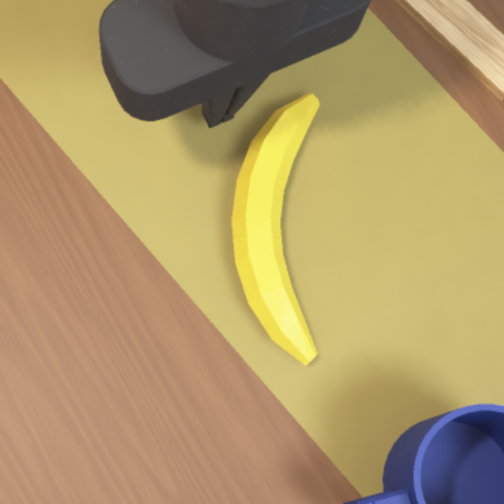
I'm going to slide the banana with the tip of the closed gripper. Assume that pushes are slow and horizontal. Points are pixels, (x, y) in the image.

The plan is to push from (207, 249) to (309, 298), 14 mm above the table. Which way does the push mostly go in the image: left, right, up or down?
right

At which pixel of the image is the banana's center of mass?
(269, 222)

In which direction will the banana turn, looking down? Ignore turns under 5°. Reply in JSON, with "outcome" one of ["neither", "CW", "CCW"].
{"outcome": "CCW"}
